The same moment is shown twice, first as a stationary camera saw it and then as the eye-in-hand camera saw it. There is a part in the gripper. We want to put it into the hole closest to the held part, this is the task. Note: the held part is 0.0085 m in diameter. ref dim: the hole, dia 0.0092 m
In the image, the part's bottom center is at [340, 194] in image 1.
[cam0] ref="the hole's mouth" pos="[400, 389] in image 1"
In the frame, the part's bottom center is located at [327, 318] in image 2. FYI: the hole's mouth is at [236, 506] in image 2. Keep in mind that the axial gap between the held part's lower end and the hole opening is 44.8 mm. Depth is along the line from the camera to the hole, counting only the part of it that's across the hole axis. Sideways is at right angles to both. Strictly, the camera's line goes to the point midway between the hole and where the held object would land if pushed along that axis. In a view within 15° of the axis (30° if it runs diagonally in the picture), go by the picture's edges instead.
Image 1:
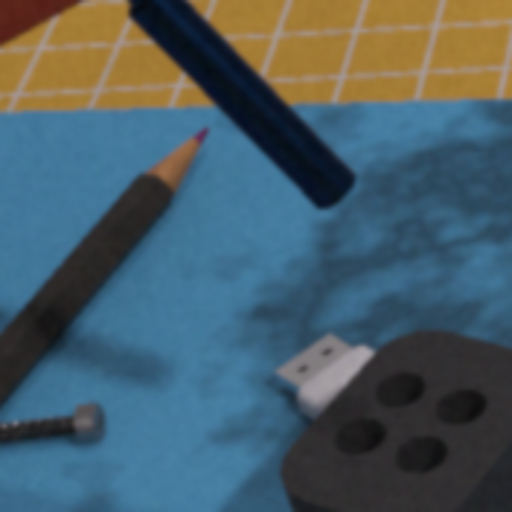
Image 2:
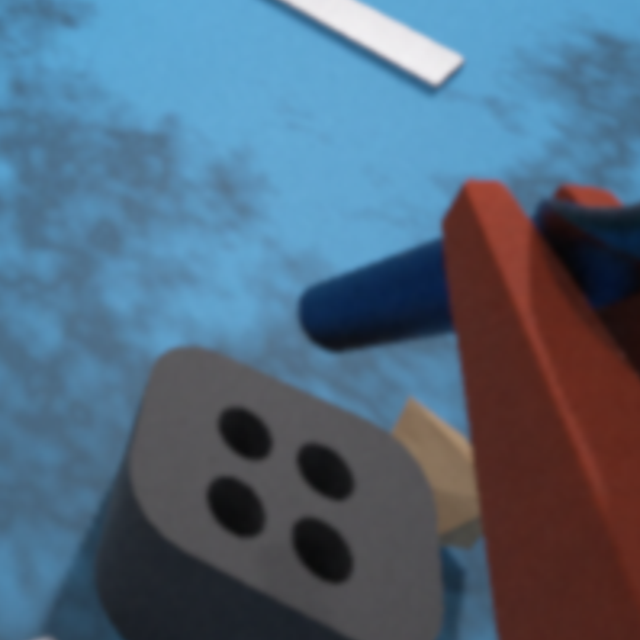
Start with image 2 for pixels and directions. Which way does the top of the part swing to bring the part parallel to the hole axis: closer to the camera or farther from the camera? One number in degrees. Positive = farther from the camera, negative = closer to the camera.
30
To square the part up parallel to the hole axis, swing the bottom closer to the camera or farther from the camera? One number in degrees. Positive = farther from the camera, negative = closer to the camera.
-30
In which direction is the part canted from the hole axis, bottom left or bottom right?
left
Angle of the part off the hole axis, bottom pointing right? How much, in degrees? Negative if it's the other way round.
-14
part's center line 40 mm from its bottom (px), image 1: [165, 15]
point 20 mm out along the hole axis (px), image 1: [376, 305]
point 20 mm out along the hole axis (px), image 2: [270, 426]
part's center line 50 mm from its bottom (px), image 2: [523, 264]
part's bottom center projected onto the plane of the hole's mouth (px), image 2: [241, 511]
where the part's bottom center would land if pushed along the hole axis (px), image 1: [395, 392]
